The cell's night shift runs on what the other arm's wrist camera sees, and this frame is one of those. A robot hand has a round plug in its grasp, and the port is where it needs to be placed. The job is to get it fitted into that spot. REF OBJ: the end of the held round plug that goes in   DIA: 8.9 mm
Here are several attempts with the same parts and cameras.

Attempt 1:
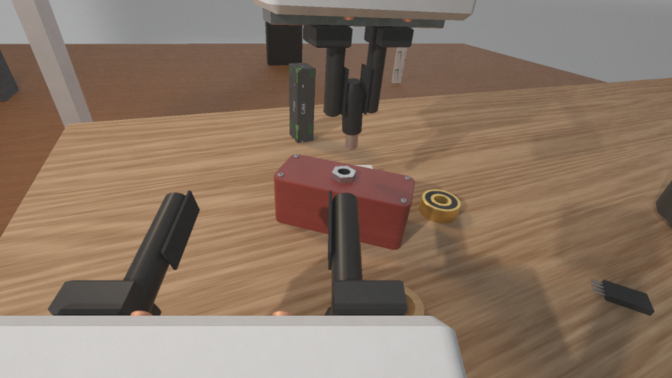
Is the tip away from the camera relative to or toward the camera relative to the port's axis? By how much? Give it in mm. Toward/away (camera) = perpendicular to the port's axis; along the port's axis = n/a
Away, 3.8 mm
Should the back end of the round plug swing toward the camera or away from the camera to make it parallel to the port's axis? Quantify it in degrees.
Away, 9°
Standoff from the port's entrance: 18.0 mm

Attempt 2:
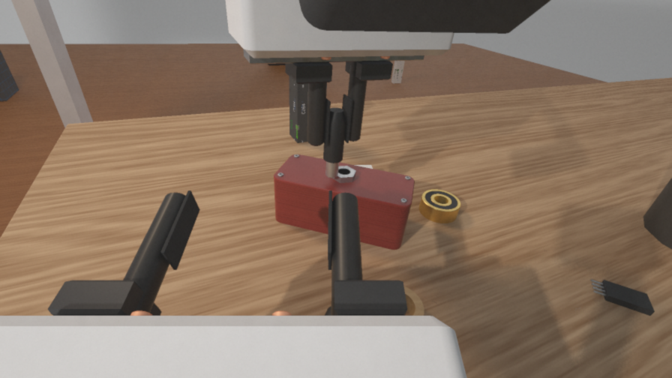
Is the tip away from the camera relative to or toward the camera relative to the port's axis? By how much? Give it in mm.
Toward, 8.0 mm
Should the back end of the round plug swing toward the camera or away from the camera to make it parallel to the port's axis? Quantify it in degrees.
0°
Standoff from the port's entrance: 0.2 mm

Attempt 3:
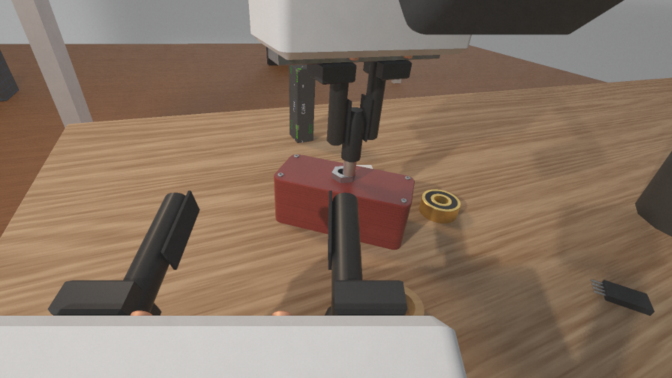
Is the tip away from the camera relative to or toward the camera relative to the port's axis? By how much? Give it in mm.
Toward, 5.3 mm
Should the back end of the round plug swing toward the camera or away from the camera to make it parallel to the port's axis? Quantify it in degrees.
0°
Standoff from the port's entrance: 0.6 mm
